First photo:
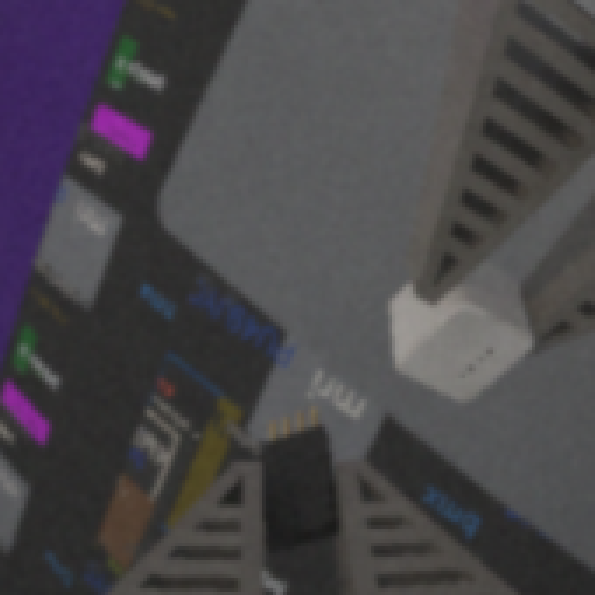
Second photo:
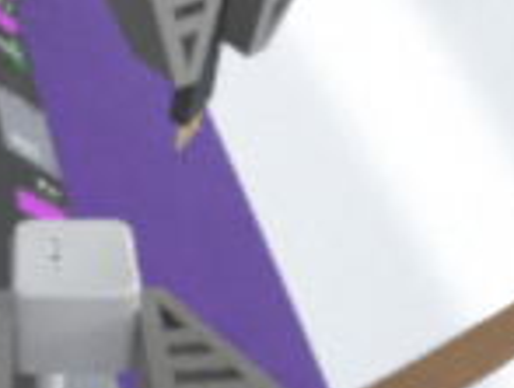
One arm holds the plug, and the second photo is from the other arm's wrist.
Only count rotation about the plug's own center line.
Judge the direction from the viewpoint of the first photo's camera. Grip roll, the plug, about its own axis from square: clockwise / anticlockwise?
anticlockwise

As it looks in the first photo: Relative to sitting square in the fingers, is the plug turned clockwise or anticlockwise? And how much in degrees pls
23° anticlockwise

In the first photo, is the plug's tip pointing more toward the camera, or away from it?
away

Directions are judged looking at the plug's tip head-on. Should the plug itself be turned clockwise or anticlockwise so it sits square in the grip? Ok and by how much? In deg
23° anticlockwise

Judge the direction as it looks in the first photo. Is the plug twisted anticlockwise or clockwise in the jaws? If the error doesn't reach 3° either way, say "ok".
anticlockwise
